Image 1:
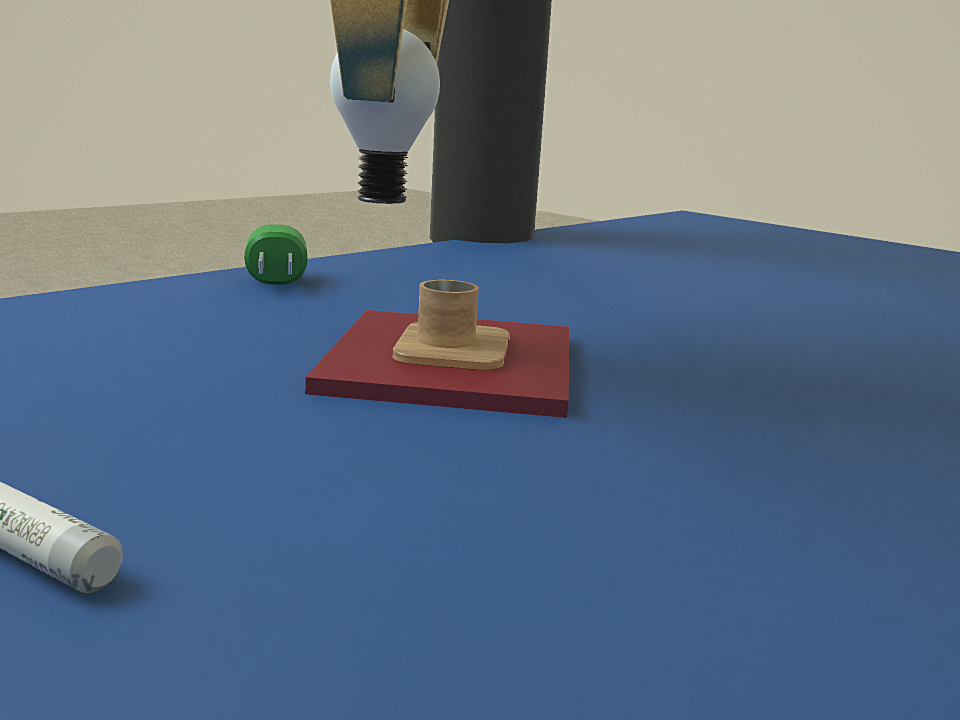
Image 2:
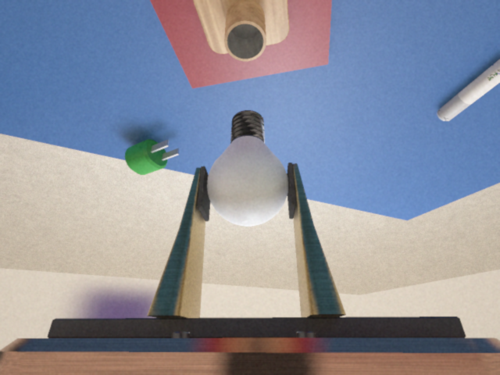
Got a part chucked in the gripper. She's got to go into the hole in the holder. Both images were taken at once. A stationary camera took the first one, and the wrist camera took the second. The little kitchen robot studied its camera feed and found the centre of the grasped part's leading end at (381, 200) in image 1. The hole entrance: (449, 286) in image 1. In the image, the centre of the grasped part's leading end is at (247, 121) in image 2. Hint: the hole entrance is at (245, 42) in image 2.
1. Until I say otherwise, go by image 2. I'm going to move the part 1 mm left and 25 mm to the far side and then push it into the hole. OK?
No. That move goes the wrong way. Shift the part 1 mm left and 25 mm to the near side. Then push it straight in.

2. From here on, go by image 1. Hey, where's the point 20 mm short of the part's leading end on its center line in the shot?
(383, 140)

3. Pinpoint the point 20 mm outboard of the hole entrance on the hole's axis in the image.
(452, 227)

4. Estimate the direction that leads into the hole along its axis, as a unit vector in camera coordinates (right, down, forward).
[-0.06, 0.95, 0.29]

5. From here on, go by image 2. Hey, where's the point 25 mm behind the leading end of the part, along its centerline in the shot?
(247, 161)

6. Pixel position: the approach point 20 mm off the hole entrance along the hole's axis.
(245, 69)

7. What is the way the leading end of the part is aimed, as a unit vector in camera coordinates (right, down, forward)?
[0.00, -0.87, 0.49]

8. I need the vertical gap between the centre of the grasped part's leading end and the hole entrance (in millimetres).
27 mm

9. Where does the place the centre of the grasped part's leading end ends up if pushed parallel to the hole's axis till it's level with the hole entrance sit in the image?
(247, 85)

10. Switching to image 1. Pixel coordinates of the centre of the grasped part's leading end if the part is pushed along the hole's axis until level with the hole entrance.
(379, 277)

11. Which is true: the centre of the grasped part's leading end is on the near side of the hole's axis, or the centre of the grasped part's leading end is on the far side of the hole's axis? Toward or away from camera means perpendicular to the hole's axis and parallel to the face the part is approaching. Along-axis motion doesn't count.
far side

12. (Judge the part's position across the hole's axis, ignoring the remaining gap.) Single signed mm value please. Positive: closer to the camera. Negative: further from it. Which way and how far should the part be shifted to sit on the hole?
8
